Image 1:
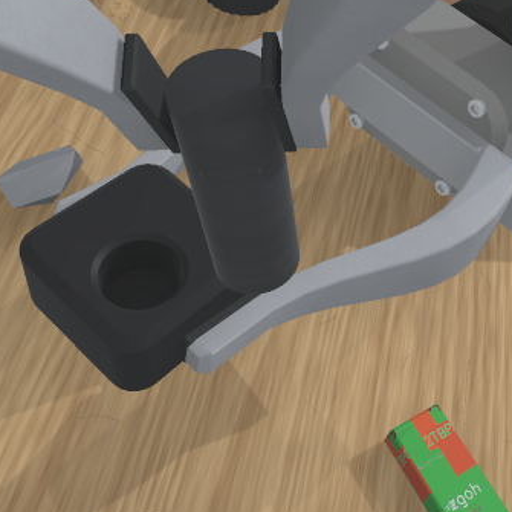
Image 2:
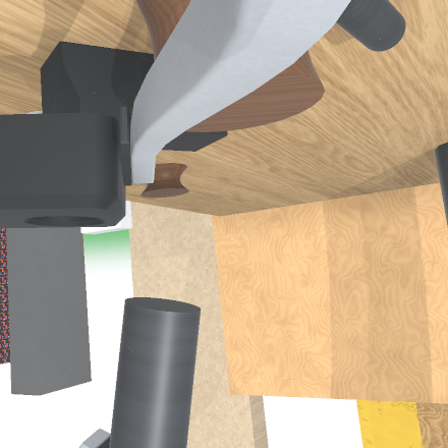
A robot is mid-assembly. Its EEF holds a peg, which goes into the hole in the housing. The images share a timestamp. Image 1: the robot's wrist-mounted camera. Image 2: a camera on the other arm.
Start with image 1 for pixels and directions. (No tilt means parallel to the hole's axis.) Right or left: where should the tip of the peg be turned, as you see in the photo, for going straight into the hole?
left
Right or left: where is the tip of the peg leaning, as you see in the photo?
right
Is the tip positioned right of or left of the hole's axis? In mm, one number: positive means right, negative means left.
21
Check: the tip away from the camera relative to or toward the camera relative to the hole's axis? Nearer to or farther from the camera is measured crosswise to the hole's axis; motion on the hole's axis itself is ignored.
Toward
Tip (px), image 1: (257,257)
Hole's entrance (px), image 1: (140,270)
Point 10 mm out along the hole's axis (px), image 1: (138,239)
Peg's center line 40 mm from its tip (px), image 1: (221,91)
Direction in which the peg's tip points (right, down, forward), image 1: [0.01, 0.65, 0.76]
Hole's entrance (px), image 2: (64,221)
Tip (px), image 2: (162,304)
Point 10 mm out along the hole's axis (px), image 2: (64,268)
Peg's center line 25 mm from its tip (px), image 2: (149,435)
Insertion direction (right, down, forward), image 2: [-0.01, -0.98, 0.18]
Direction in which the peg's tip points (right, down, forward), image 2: [0.11, -0.99, 0.04]
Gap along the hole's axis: 17 mm
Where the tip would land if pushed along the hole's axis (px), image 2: (161,214)
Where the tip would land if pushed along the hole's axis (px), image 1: (251,310)
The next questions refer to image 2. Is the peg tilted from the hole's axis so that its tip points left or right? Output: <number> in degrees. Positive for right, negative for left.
6.3
